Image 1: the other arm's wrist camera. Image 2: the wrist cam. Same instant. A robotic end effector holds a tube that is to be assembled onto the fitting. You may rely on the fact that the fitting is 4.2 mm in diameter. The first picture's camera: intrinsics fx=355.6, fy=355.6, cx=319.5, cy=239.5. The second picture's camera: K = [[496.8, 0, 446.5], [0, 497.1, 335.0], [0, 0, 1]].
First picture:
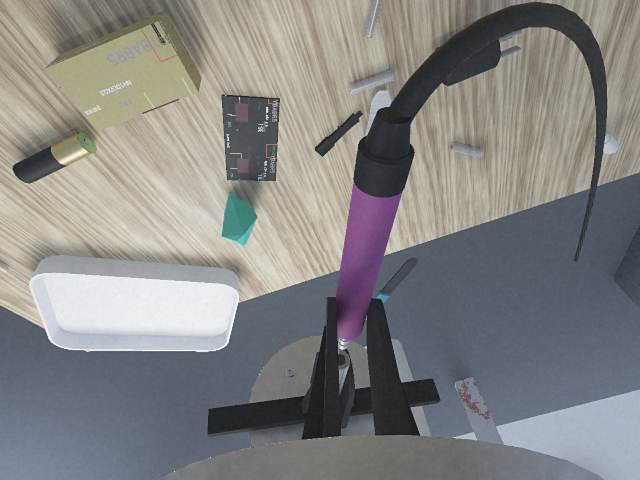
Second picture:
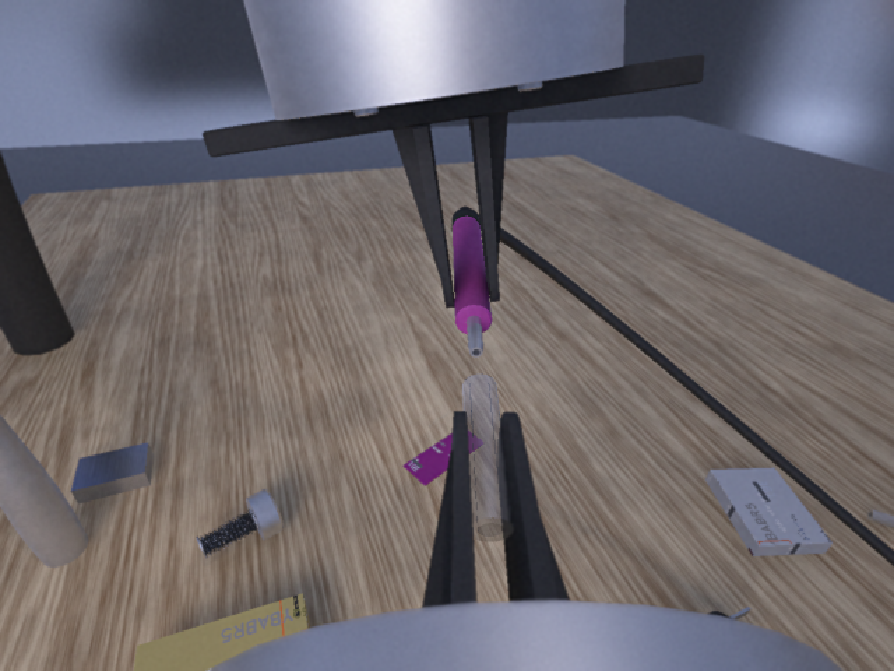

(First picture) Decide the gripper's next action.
It's lined up and straight, so push it straight on.
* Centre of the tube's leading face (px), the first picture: [339, 359]
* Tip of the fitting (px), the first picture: [342, 345]
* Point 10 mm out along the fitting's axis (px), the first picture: [340, 357]
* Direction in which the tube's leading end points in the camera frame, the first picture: [0.06, -0.65, -0.76]
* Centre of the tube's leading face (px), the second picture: [479, 385]
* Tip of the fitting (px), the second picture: [476, 352]
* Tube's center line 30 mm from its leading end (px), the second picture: [488, 500]
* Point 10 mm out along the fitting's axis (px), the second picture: [478, 379]
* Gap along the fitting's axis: 12.1 mm
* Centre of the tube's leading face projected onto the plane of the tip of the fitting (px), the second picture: [476, 353]
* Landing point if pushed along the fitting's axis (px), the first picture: [343, 344]
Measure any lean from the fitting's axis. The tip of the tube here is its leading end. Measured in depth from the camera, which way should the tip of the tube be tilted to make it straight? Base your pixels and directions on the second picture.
Away from the camera
